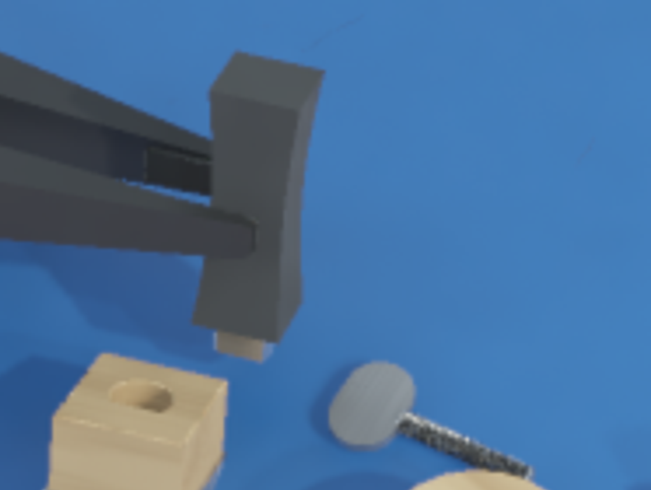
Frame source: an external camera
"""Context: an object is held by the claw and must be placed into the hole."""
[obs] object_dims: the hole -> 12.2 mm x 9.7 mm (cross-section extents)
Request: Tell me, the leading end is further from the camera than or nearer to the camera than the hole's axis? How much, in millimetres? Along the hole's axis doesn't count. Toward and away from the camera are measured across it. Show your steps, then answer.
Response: Leading end at (244, 348), hole at (141, 397)
Gap along the axis ≈ 0.4 mm
Pushed straight in, it lands at (244, 350)
Its miss has a component of 53.4 px further from the camera
Scale that way ≈ 2.62 px/mm
Offset = 53.4 / 2.62 = 20.4 mm
Final answer: further, 20.4 mm
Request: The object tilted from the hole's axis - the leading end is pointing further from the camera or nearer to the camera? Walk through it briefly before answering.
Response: Leading end at (244, 348)
50 mm back along its center line: (262, 134)
If it were straight, that would be at (262, 124)
The difference has a component of 8.9 px nearer to the camera
At about 2.34 px/mm, that's 8.9 / 2.34 = 3.8 mm
Its tail end leans asin(3.8 / 50) = 4° that way, so its leading end points further from the camera
Final answer: further
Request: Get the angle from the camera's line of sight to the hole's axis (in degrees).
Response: 59°
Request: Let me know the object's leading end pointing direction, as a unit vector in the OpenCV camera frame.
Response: [-0.11, 0.86, 0.50]
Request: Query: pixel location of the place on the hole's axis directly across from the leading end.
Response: (141, 395)
